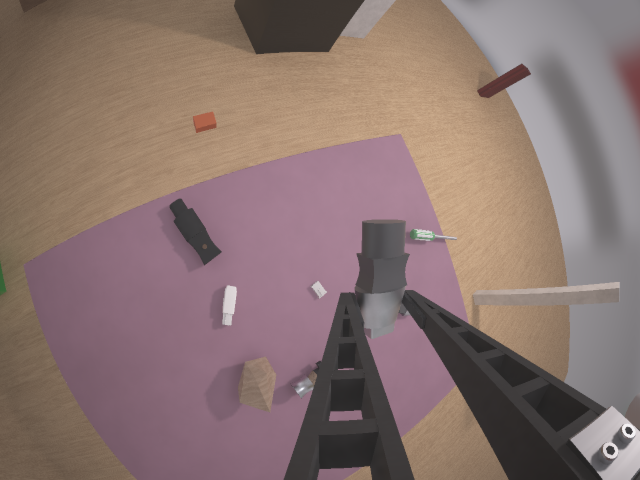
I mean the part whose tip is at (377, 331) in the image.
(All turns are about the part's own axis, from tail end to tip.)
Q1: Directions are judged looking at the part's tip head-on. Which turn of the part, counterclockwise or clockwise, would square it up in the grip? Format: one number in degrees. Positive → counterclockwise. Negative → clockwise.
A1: 25
